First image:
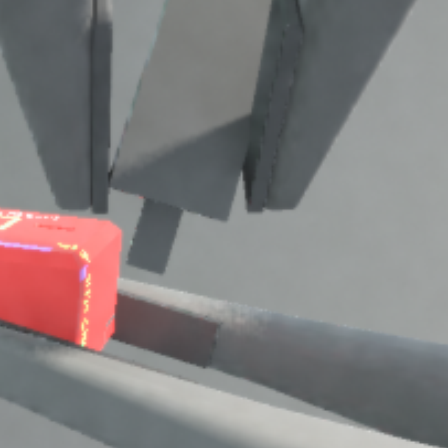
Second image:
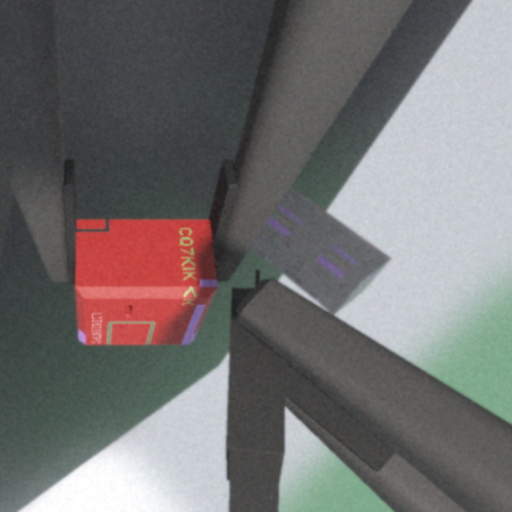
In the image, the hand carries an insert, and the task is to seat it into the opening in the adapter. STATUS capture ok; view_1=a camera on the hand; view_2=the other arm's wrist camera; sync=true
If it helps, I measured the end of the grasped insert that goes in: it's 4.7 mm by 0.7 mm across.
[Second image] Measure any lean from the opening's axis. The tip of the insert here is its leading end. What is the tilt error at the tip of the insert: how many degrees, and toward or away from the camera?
12° away from the camera
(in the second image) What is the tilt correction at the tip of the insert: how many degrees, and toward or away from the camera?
12° toward the camera
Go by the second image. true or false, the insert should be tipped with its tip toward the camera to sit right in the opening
true
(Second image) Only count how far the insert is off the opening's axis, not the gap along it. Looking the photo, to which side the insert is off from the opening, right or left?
Right
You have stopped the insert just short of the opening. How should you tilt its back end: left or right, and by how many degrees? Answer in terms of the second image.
Right, 9°
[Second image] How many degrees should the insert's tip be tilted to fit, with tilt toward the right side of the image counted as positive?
-9°
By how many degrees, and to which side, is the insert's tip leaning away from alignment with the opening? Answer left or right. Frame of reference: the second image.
9 degrees, right
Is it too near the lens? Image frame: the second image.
Yes
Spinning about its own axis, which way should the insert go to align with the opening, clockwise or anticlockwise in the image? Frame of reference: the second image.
It should go clockwise.
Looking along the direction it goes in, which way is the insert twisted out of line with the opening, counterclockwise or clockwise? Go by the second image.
It's twisted 12° counterclockwise out of line.
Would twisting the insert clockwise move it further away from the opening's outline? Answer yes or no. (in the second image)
No
